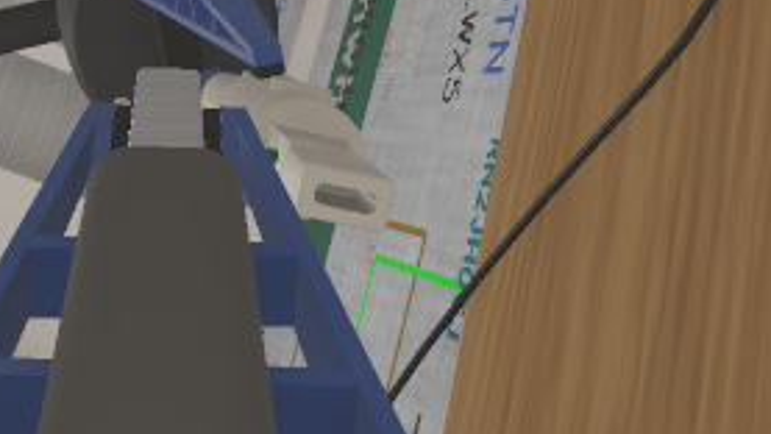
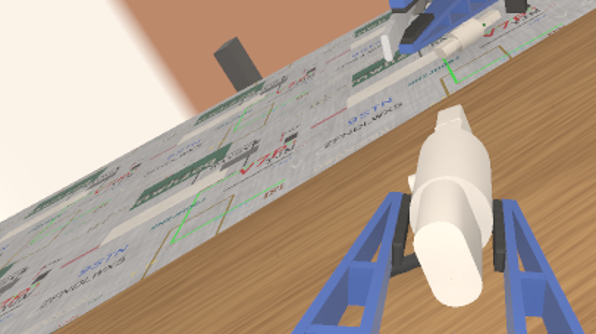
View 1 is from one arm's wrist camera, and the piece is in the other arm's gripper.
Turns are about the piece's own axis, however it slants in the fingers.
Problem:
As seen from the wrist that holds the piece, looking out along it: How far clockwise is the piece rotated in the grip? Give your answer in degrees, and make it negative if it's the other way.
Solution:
-24.1
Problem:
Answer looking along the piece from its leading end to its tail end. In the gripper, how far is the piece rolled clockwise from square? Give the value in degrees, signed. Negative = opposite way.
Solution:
24.1
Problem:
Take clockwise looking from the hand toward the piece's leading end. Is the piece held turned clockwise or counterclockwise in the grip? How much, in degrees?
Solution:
counterclockwise, 24.1 deg
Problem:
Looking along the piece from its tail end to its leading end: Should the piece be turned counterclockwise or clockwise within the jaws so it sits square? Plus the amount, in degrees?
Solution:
clockwise, 24.1 deg
